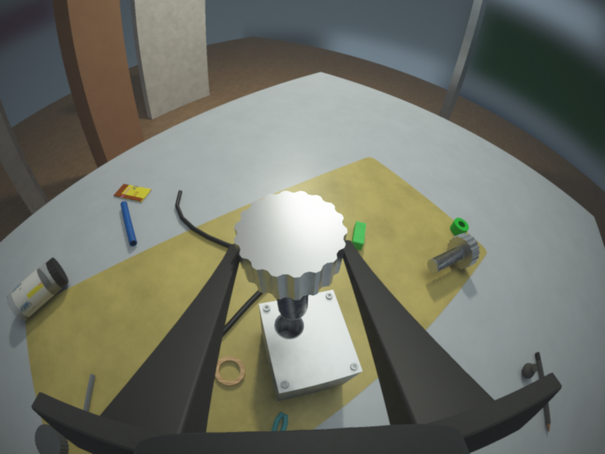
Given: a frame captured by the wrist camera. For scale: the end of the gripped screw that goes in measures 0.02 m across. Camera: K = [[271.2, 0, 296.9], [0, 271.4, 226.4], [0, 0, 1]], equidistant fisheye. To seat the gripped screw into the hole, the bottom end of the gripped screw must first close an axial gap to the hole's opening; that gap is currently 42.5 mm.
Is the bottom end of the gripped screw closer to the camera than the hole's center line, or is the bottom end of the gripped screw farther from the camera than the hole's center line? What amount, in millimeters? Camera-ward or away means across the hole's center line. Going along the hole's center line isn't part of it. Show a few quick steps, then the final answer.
Tip at (292, 306), hole at (289, 325)
Gap along the axis ≈ 42.5 mm
Pushed straight in, it lands at (289, 329)
Its miss has a component of 3.6 px closer to the camera
Scale that way ≈ 1.16 px/mm
Offset = 3.6 / 1.16 = 3.1 mm
Answer: closer, 3.1 mm

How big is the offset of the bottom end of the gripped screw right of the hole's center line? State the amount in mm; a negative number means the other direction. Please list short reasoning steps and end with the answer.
Tip at (292, 306), hole at (289, 325)
Gap along the axis ≈ 42.5 mm
Pushed straight in, it lands at (289, 329)
Its miss has a component of 0.7 px right
Scale that way ≈ 1.27 px/mm
Offset = 0.7 / 1.27 = 0.6 mm
Answer: 0.6

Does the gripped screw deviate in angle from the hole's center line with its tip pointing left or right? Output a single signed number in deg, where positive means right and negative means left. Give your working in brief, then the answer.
Tip at (292, 306)
50 mm back along its center line: (291, 264)
If it were straight, that would be at (299, 264)
The difference has a component of 8.1 px left
At about 2.01 px/mm, that's 8.1 / 2.01 = 4.0 mm
Its top leans asin(4.0 / 50) = 5° that way, so its tip points right
Answer: 5

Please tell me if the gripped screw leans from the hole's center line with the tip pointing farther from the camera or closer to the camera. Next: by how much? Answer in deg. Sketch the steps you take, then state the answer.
Tip at (292, 306)
50 mm back along its center line: (291, 264)
If it were straight, that would be at (299, 264)
The difference has a component of 1.3 px closer to the camera
At about 1.66 px/mm, that's 1.3 / 1.66 = 0.8 mm
Its top leans asin(0.8 / 50) = 1° that way, so its tip points farther from the camera
Answer: farther, 1°

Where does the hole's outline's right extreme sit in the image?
(302, 327)

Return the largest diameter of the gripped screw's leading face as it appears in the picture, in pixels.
28 px

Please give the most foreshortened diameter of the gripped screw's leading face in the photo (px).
25 px

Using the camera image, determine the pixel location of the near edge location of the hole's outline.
(287, 337)

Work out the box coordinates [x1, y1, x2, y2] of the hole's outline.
[276, 313, 302, 337]

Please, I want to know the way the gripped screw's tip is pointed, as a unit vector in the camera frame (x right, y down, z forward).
[0.00, 0.66, 0.75]

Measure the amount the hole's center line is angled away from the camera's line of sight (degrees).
21°
